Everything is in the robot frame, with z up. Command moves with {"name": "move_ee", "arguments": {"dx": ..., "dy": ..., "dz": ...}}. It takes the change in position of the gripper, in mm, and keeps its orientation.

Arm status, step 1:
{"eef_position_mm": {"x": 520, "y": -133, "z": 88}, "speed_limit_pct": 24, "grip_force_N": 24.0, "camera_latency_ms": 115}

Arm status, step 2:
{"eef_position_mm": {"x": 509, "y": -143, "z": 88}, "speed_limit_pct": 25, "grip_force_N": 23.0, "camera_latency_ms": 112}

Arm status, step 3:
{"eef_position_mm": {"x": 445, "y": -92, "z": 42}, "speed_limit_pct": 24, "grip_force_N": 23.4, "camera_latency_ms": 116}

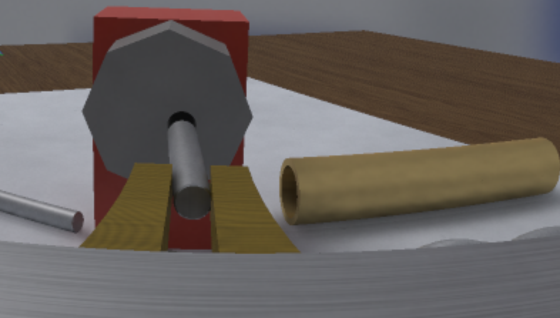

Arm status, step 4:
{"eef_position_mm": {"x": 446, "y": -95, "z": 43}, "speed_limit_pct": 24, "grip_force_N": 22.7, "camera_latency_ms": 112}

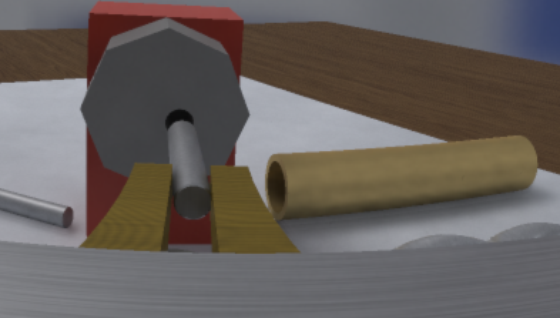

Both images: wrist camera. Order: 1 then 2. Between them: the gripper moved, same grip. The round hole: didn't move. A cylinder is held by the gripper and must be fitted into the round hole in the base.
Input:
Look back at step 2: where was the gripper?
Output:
{"x": 509, "y": -143, "z": 88}
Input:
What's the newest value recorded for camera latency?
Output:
112 ms
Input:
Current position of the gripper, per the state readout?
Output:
{"x": 446, "y": -95, "z": 43}
